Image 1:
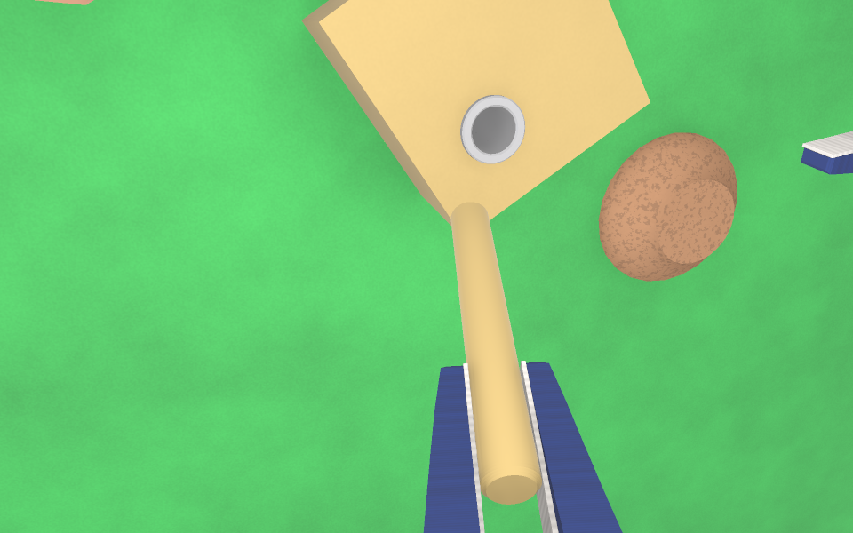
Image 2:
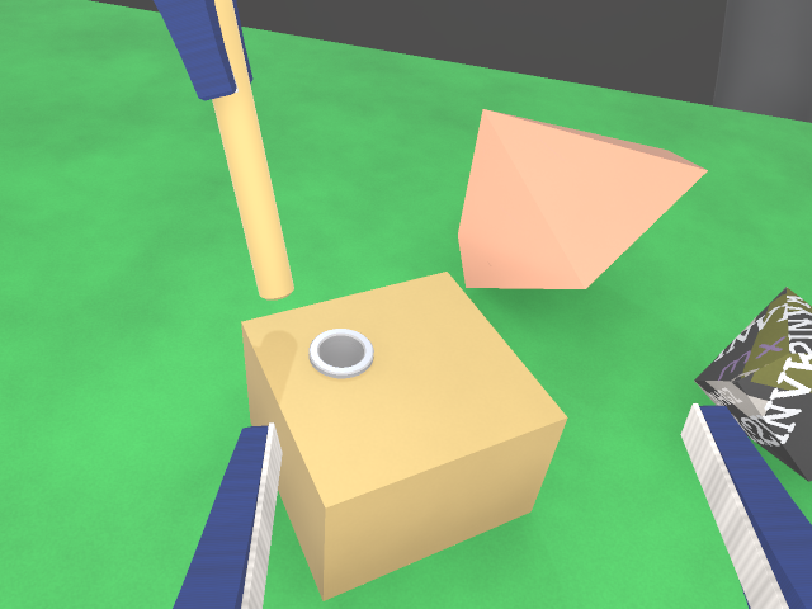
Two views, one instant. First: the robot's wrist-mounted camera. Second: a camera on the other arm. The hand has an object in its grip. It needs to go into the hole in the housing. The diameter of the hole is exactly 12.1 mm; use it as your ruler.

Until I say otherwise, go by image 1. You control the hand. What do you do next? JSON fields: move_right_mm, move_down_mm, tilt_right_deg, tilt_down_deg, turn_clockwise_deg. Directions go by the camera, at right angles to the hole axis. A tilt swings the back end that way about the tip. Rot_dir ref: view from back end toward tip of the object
{"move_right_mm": 9.2, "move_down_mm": -19.4, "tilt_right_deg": 14, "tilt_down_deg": -14, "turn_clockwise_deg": 0}
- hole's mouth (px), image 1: (494, 130)
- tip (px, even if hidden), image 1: (469, 216)
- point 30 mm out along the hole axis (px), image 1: (548, 155)
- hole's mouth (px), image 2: (341, 349)
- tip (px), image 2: (277, 294)
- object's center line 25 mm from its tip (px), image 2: (257, 205)
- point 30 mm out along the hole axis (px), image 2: (345, 260)
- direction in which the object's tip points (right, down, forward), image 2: [0.13, 0.90, 0.43]
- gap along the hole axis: 8.2 mm
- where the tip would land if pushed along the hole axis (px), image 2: (278, 316)
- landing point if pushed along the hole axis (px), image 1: (458, 206)
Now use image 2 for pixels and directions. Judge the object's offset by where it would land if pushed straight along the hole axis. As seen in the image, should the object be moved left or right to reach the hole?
Right
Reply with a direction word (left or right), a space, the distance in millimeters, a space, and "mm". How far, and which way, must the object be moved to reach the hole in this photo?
right 16.9 mm
